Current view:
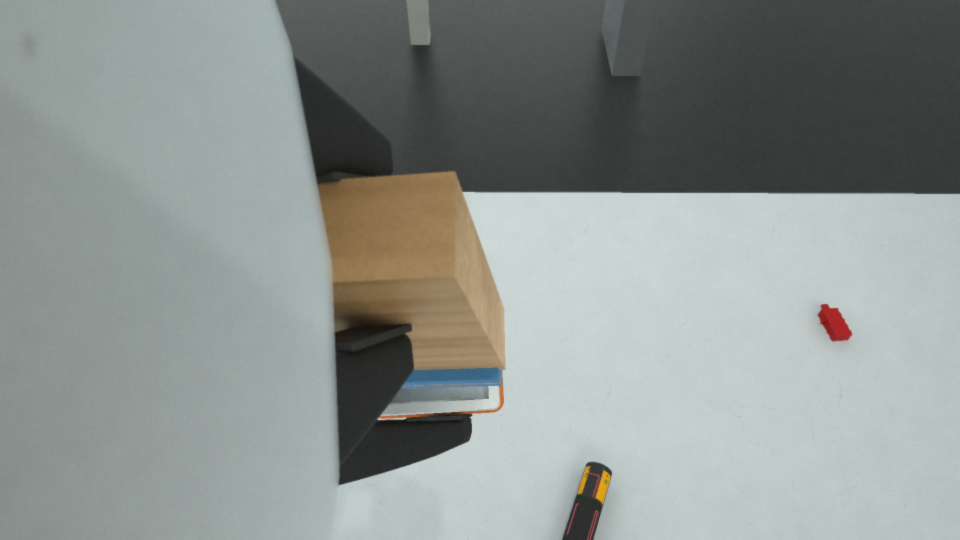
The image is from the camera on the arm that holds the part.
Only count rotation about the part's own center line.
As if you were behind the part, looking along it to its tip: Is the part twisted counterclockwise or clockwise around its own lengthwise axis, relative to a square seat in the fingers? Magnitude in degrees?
clockwise, 2.7°
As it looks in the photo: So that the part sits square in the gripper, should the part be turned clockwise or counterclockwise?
counterclockwise
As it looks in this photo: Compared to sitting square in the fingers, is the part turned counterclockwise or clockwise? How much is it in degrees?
clockwise, 2.7°
